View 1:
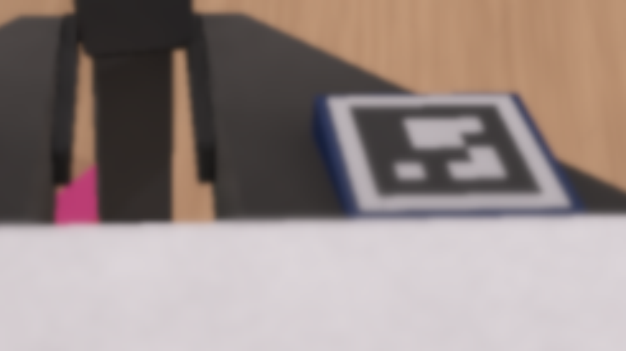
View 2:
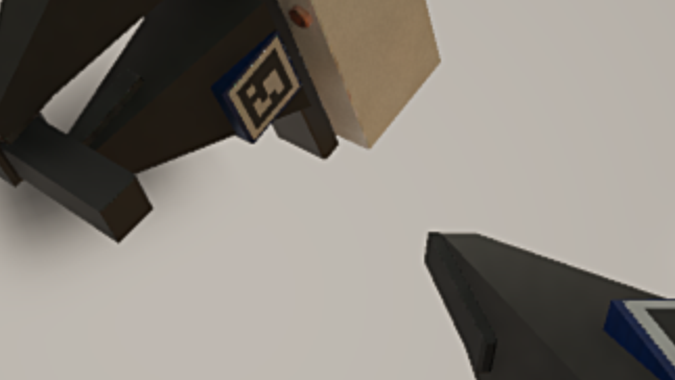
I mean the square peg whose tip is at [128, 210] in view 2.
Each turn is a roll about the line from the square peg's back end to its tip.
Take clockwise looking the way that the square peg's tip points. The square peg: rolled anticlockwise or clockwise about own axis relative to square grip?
anticlockwise
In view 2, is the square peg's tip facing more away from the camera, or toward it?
toward
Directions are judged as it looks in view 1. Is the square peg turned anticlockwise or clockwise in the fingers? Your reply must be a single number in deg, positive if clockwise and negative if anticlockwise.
-8
